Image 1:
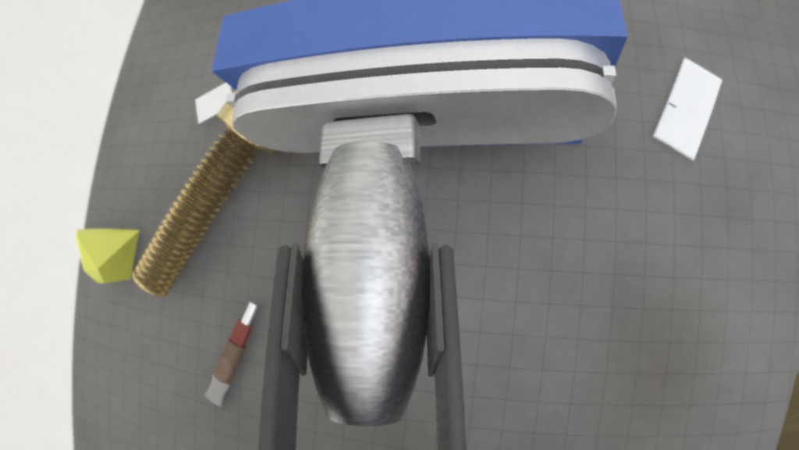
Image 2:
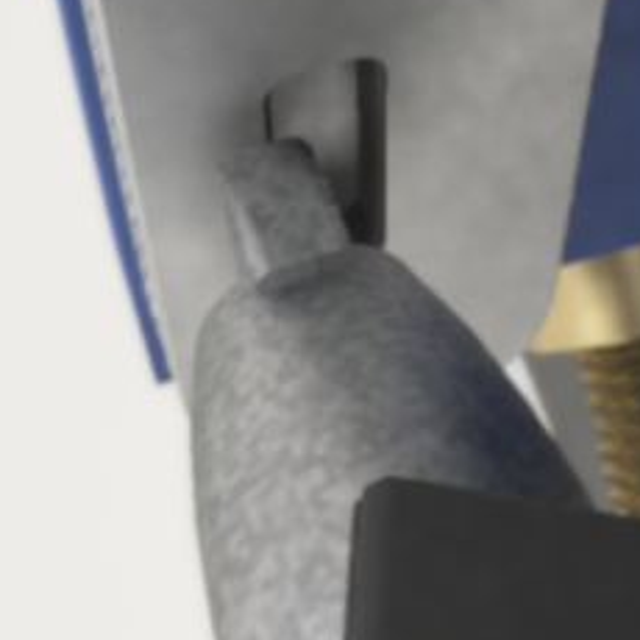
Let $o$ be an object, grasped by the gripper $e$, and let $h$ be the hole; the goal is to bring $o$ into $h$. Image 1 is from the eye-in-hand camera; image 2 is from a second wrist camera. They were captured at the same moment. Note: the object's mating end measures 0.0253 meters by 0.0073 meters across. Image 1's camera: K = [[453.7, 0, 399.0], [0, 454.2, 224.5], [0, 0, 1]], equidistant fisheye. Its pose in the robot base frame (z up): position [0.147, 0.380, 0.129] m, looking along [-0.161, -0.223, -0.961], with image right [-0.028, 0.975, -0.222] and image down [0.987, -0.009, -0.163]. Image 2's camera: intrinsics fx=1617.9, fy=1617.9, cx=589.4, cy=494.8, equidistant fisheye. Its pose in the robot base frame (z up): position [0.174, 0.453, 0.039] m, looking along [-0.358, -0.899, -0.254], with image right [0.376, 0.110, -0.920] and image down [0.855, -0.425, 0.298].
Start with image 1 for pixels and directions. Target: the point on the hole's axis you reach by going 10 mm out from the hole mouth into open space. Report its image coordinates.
[383, 156]

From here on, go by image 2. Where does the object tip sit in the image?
[275, 238]

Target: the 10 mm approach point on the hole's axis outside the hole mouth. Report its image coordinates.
[368, 279]

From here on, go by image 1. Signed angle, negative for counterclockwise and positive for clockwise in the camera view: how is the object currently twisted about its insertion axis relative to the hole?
-2°

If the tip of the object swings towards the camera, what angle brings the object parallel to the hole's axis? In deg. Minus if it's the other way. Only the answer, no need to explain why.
0

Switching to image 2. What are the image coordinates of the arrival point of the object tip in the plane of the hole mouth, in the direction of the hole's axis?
[266, 213]

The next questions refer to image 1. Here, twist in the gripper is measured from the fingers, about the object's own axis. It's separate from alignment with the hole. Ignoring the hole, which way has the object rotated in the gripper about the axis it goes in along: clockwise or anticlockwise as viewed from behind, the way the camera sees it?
anticlockwise

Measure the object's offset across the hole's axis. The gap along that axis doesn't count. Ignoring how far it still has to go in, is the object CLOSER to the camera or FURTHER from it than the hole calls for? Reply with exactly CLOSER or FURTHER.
CLOSER

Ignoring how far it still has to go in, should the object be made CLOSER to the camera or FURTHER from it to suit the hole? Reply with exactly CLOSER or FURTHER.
FURTHER

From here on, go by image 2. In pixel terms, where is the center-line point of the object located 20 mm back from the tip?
[355, 451]

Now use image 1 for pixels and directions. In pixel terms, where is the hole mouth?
[384, 121]

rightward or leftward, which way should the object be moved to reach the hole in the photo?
rightward

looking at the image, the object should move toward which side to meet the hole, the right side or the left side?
the right side

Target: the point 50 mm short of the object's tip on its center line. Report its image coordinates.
[365, 321]

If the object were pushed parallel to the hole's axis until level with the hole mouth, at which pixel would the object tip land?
[370, 114]

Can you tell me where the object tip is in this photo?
[370, 123]

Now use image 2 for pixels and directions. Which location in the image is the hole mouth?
[329, 178]

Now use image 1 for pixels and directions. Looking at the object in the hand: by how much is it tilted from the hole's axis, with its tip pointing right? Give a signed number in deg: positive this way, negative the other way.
-1

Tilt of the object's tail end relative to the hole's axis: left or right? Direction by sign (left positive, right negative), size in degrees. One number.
-1

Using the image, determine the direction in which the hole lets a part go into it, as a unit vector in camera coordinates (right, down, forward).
[0.03, -0.99, 0.16]

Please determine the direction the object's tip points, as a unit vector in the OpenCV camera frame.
[0.01, -0.99, 0.16]
